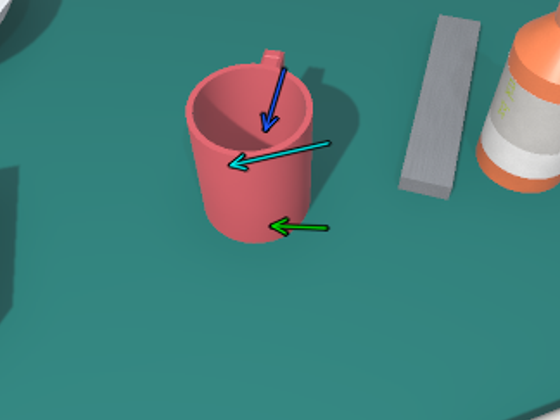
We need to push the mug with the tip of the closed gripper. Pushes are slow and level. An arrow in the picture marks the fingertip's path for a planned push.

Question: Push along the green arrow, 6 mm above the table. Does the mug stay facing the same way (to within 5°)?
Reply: No
